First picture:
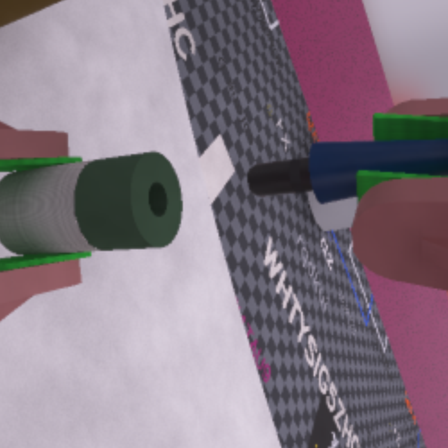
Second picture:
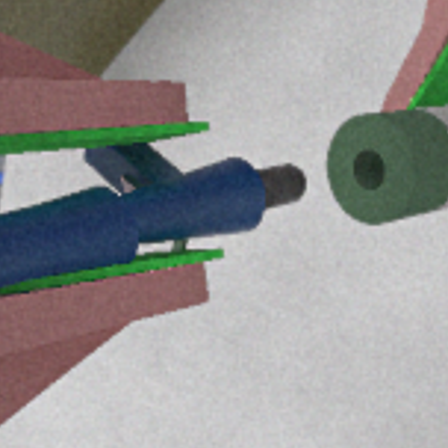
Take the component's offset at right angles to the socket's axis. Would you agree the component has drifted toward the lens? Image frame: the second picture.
Yes
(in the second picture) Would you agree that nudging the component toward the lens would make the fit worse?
Yes
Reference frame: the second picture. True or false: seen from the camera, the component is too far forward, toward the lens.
True
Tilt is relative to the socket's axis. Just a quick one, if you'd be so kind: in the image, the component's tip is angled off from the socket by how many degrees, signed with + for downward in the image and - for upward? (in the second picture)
-2°
